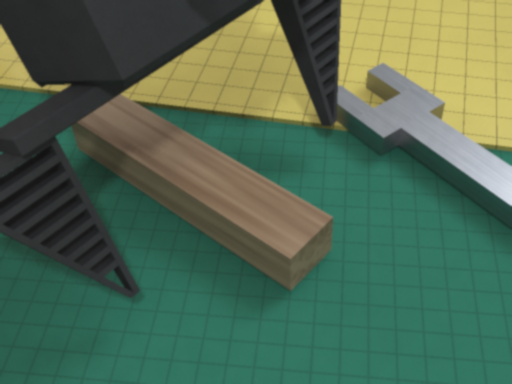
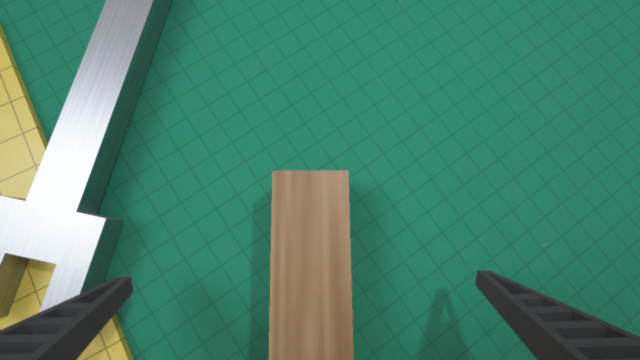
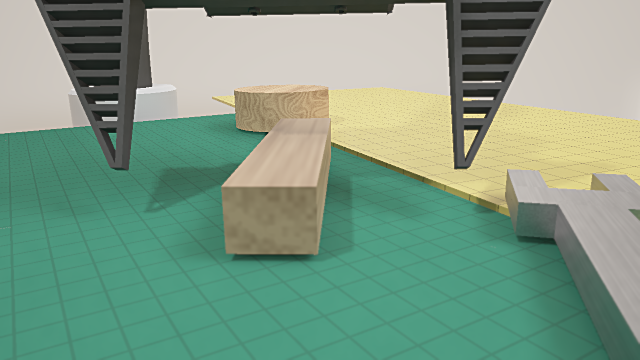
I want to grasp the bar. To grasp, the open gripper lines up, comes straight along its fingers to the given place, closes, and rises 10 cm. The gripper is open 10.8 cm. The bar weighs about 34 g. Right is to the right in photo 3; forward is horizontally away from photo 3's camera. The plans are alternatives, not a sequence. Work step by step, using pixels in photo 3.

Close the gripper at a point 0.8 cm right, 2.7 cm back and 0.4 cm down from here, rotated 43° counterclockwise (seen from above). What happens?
Open fingertips: [107, 260] and [432, 171]
Their height above the table: 1.1 cm
Way in: clear.
The fingers overlap it by 1.0 cm from their tips.
They meet a corner or a slope.
That's too steep for friction to hold.
Answer: It slips out as the fingers close.

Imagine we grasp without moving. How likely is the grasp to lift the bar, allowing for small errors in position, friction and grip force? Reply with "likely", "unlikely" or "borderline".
Open fingertips: [125, 169] and [455, 168]
Their height above the table: 1.5 cm
Way in: clear.
The fingers overlap it by 0.5 cm from their tips.
Width at the pads: 2.4 cm
Once gripped, the pads press on it head-on.
Weight: about 34 g
Center of mass: [293, 165]
The pads can hold that.
Answer: likely

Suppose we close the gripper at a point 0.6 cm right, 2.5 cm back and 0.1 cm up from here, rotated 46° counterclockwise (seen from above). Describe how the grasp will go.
Open fingertips: [102, 238] and [419, 155]
Their height above the table: 1.6 cm
Way in: clear.
The fingers overlap it by 0.4 cm from their tips.
They meet a corner or a slope.
That's too steep for friction to hold.
Answer: It slips out as the fingers close.

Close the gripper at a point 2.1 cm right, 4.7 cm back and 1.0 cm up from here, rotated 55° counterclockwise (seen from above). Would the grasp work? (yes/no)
Open fingertips: [164, 246] and [457, 136]
Their height above the table: 2.5 cm
Way in: clear.
Between the pads: nothing. They close 1.5 cm to the side of it.
Answer: no

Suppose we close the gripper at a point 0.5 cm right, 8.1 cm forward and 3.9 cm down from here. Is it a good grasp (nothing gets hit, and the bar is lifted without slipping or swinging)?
Open fingertips: [204, 205] and [418, 205]
Their height above the table: -2.4 cm
Way in: a finger hits the table at [416, 153].
Answer: No.

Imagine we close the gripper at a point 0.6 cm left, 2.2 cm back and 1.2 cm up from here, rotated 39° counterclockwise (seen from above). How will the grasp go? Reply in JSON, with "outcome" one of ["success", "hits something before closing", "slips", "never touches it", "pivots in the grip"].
Open fingertips: [41, 177] and [401, 125]
Their height above the table: 2.7 cm
Way in: clear.
Between the pads: nothing. They close 0.8 cm short of it.
Answer: {"outcome": "never touches it"}
